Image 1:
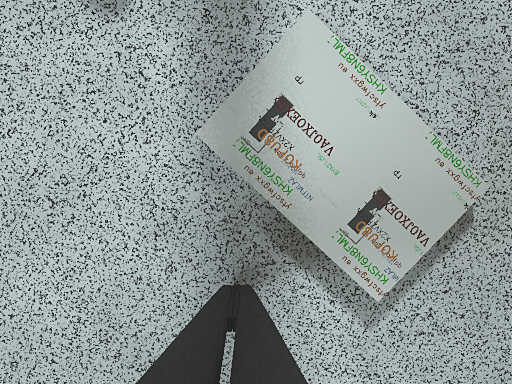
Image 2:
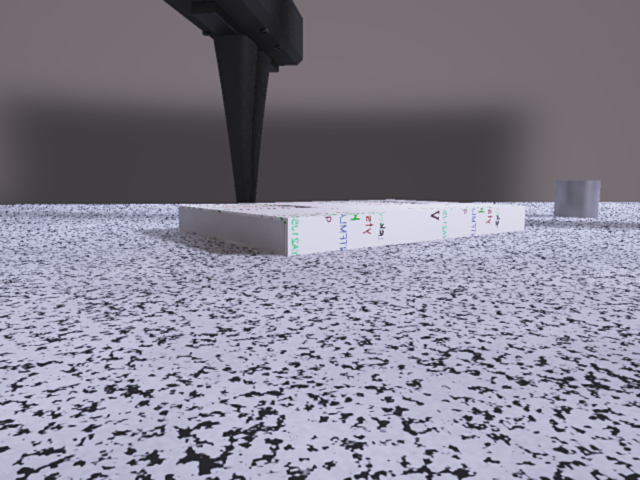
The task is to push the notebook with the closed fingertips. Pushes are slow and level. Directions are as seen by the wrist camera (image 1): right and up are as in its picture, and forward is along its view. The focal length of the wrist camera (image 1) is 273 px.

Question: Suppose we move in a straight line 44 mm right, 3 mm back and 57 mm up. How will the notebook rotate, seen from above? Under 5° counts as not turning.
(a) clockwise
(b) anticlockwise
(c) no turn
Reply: c
